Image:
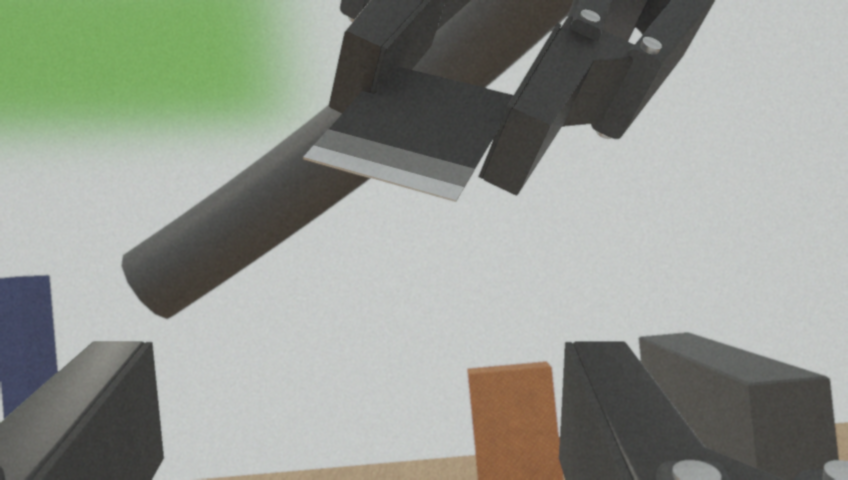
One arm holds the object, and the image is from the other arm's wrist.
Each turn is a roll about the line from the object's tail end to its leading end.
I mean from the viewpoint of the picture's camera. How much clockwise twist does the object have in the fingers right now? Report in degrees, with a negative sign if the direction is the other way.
-13
